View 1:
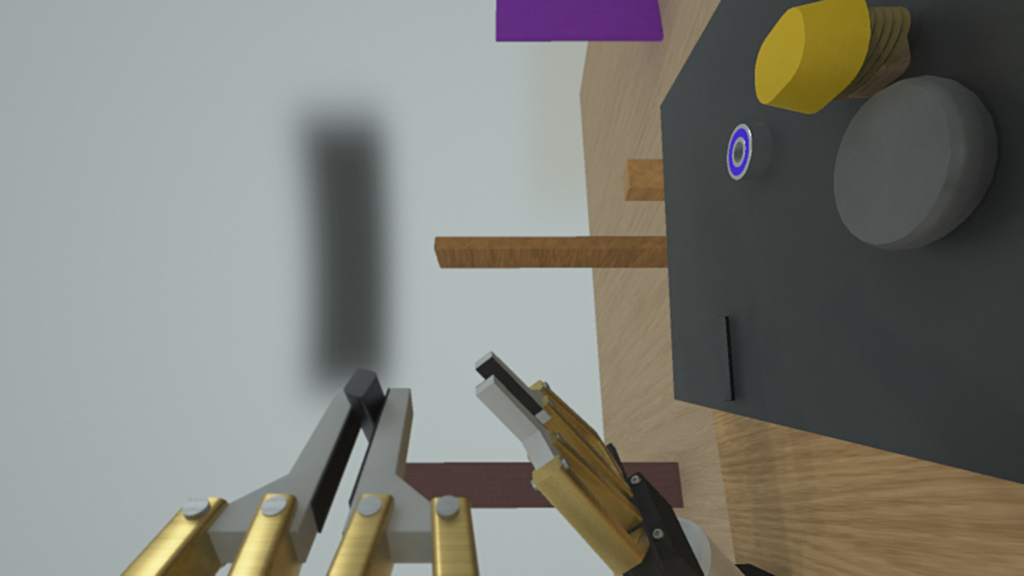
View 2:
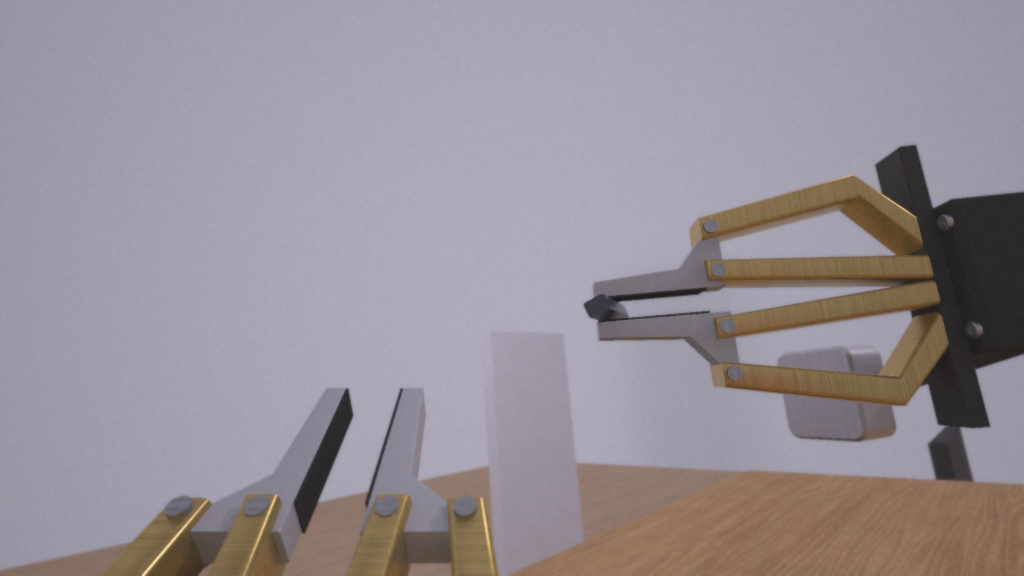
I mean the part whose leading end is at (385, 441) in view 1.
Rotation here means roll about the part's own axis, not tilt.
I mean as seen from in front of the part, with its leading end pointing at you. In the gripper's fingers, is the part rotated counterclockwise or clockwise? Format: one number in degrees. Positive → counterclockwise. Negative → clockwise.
20

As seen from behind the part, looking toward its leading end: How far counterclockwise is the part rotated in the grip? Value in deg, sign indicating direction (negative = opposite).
-20

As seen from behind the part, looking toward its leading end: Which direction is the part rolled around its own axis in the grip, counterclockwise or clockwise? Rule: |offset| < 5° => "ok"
clockwise
